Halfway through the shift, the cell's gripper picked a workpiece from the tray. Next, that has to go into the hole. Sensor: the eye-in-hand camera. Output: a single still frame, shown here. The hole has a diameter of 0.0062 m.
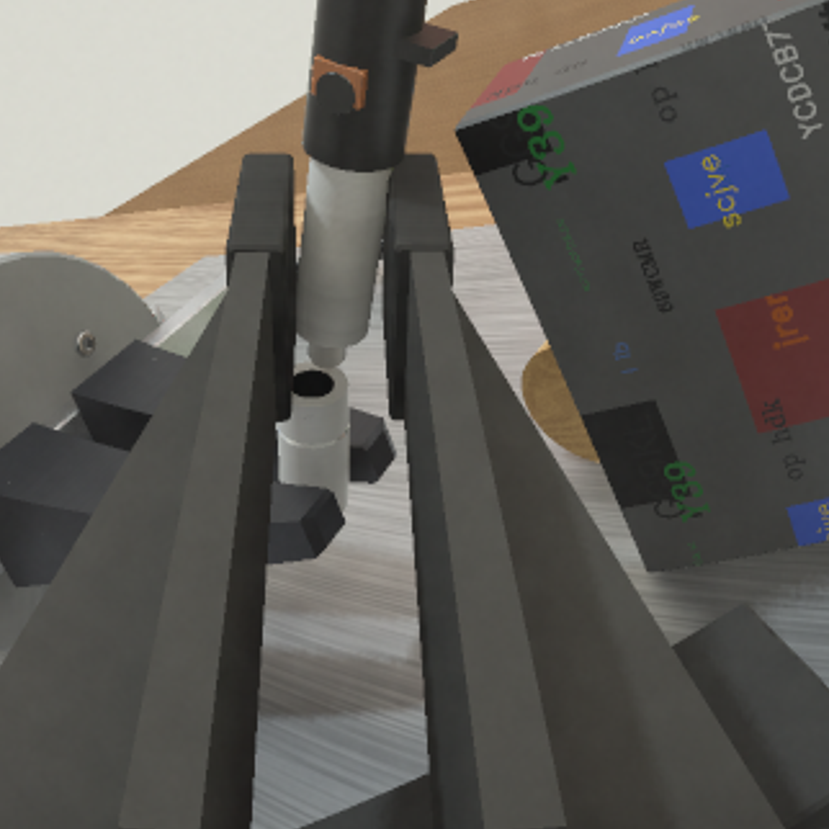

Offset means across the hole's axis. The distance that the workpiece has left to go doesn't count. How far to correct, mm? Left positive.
2.1 mm
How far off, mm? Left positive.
-2.1 mm
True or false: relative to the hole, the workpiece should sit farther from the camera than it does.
False
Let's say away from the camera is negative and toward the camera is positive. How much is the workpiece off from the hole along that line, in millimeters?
-3.2 mm
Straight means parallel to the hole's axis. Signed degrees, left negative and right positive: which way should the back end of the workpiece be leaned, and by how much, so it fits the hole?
-6°
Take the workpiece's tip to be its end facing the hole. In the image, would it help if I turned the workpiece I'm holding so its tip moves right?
Yes
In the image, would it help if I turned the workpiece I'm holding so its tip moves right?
Yes
